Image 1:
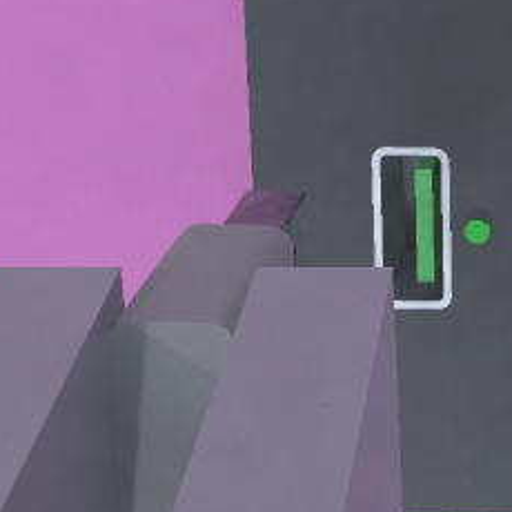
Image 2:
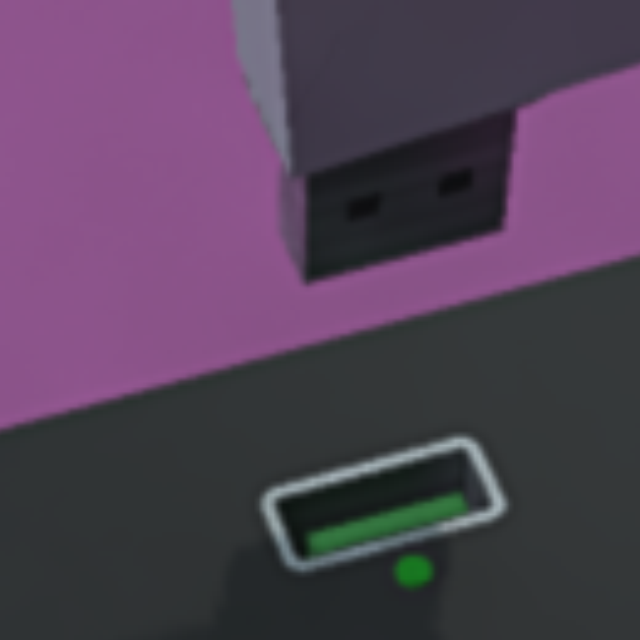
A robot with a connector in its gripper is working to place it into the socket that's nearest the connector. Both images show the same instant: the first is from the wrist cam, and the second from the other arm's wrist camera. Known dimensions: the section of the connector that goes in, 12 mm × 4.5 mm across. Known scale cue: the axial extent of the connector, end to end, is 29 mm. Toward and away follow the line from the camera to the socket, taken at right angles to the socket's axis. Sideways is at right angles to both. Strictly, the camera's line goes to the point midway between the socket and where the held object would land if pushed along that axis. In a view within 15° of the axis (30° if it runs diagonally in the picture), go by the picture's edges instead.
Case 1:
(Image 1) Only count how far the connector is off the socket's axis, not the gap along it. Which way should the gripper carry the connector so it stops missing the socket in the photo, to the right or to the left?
It should carry it to the right.
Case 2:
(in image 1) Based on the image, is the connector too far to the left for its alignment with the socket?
Yes
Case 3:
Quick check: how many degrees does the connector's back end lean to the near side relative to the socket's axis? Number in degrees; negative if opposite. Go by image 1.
0
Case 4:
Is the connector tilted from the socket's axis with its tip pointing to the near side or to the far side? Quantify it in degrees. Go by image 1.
0°
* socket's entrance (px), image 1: (412,228)
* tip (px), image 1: (279,268)
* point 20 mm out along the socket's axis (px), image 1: (371,324)
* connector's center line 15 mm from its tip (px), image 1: (231,350)
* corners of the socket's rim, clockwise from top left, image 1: (379,154), (441,155), (444,301), (383,300)
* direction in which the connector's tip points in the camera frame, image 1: [0.06, -0.29, 0.96]
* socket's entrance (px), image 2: (382,503)
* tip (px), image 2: (390,232)
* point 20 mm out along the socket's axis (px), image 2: (397,293)
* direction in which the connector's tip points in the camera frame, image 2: [0.10, 0.54, 0.83]
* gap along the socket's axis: 16 mm
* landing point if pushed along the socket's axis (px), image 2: (379,399)
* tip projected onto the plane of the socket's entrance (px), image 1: (320,197)
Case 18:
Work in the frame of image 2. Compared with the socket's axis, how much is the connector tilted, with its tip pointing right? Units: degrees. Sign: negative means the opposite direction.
0
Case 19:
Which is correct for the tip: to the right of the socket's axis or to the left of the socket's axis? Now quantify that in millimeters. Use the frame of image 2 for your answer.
1 mm left
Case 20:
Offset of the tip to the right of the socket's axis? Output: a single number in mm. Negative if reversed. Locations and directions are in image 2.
-1
